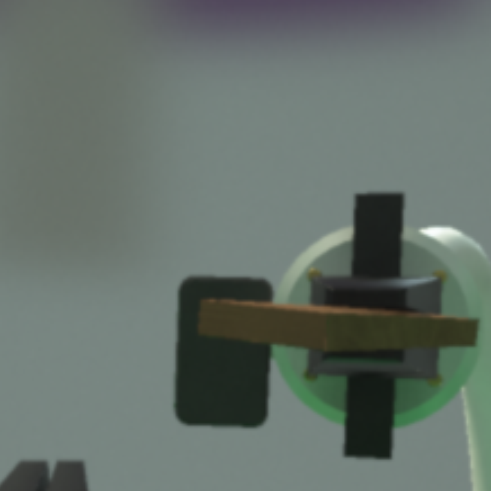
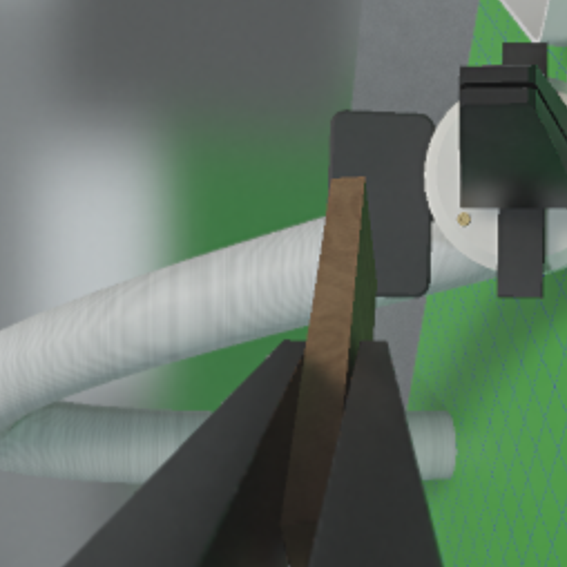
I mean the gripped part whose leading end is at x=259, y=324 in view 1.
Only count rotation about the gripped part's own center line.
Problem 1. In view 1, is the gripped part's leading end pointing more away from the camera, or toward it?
Toward
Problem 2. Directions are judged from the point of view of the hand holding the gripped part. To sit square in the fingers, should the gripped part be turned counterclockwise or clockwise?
Clockwise
